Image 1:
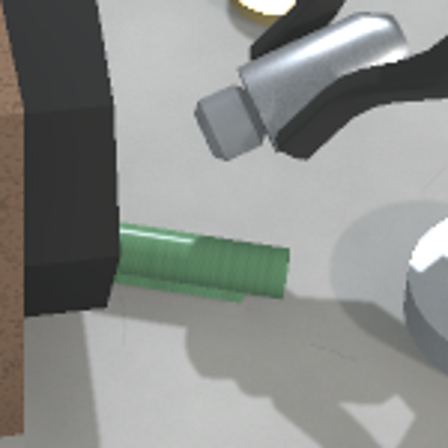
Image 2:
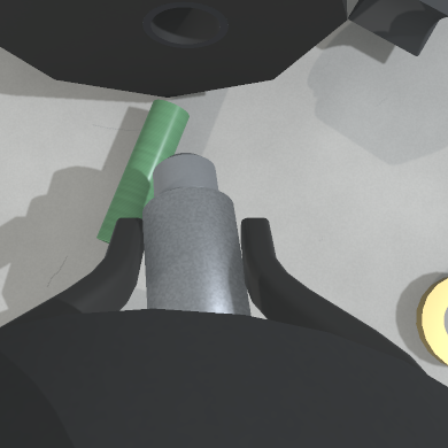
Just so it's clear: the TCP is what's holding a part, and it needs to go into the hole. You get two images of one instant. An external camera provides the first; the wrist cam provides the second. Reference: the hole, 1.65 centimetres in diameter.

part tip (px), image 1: [203, 135]
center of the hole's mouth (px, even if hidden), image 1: [80, 96]
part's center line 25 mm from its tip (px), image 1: [298, 91]
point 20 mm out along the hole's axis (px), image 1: [165, 87]
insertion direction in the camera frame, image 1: [-0.98, 0.10, -0.17]
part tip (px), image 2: [183, 166]
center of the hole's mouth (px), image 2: [185, 26]
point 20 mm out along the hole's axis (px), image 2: [185, 106]
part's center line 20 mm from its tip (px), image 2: [190, 233]
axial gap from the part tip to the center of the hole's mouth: 29.8 mm
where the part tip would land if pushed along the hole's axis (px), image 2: [184, 58]
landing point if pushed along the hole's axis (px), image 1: [80, 148]
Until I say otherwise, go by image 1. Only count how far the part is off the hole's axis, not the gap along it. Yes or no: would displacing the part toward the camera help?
Yes
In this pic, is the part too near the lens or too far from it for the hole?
Too far
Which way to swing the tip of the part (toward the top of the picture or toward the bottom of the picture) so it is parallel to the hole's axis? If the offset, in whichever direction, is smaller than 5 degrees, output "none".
up
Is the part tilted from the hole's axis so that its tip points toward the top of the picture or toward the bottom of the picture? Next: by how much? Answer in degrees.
19 degrees down
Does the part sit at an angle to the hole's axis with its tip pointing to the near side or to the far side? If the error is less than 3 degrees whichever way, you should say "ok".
far side
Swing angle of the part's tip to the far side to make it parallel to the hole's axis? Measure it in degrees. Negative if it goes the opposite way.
-10
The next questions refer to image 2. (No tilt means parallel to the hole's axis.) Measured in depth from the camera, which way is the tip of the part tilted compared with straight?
Away from the camera
